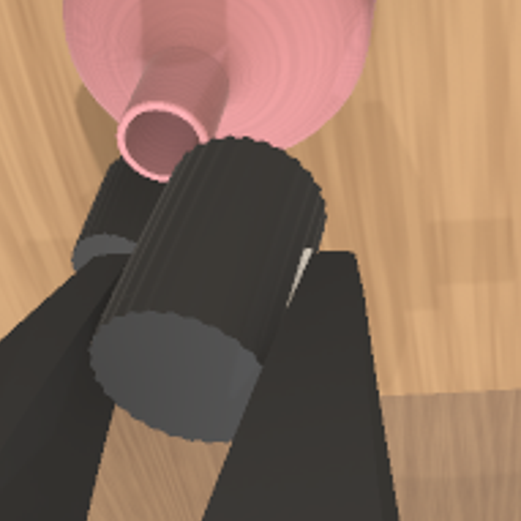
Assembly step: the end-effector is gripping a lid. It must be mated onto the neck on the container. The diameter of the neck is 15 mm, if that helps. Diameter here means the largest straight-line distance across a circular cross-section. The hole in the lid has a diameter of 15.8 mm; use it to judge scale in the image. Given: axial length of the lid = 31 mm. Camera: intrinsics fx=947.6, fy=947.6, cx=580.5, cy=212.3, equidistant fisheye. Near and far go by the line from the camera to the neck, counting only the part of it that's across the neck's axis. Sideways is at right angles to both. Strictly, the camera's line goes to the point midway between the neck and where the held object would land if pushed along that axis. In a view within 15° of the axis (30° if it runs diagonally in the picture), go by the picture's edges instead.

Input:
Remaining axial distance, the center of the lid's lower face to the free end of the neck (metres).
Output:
0.0198 m

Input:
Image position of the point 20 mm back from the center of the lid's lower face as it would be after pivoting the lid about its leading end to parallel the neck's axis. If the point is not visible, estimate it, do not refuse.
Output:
(221, 313)

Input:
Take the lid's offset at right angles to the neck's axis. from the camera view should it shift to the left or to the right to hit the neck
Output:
to the left

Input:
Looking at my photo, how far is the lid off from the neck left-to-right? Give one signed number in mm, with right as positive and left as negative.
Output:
+14.2 mm

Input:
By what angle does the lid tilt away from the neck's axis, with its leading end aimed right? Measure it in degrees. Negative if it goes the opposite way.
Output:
5.1

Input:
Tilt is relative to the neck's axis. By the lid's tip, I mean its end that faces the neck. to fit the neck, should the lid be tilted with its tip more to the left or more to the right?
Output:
left

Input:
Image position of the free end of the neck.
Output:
(162, 143)

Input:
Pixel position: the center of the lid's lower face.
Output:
(247, 203)

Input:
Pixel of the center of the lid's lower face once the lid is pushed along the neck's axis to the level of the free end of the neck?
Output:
(269, 118)

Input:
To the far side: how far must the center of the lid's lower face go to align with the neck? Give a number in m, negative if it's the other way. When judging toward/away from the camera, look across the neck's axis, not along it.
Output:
0.0109

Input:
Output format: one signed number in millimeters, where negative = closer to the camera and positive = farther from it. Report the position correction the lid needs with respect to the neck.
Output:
10.9

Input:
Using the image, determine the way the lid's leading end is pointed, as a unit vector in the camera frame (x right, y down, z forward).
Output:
[-0.02, -0.63, 0.78]

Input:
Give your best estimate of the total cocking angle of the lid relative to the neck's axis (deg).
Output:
5.4
